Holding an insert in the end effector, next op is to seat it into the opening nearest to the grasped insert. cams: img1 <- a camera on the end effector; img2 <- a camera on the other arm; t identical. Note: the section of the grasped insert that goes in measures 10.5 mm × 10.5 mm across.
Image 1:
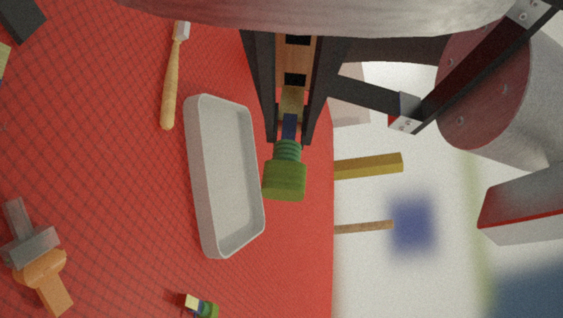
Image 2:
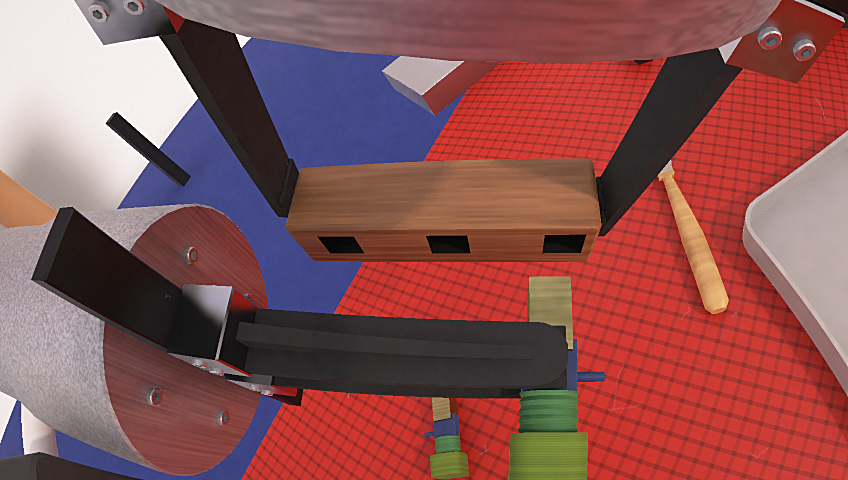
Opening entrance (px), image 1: [295, 79]
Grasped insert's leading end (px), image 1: [293, 92]
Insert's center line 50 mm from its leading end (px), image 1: [282, 194]
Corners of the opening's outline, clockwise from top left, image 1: [284, 72], [306, 74], [305, 87], [283, 85]
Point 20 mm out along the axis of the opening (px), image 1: [291, 113]
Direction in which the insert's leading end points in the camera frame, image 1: [0.10, -0.92, 0.38]
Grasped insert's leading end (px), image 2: [548, 283]
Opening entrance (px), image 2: [563, 244]
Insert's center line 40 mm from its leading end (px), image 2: [547, 440]
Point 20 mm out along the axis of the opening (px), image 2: [566, 315]
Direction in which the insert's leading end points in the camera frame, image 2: [0.08, -0.89, 0.45]
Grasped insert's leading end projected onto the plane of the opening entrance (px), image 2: [546, 244]
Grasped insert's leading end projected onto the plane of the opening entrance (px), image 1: [294, 74]
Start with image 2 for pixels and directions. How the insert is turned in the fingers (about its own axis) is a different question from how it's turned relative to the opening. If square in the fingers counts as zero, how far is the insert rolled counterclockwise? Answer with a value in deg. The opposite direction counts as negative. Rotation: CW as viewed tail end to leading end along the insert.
0
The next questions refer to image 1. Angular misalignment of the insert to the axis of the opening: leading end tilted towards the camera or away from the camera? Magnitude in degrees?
0°
